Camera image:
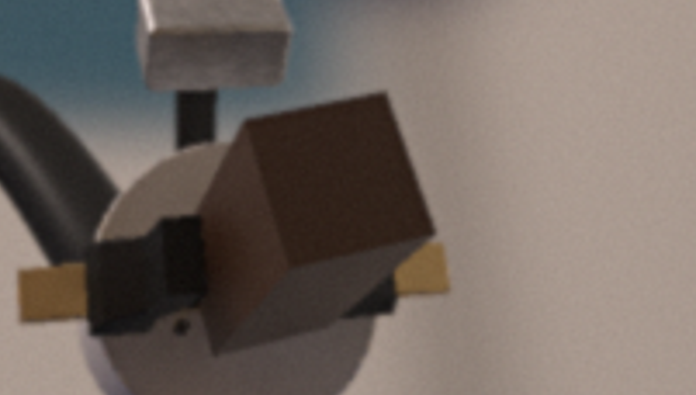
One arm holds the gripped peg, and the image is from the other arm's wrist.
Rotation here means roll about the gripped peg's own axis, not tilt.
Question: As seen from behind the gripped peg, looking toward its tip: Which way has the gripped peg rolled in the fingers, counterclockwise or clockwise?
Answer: Clockwise
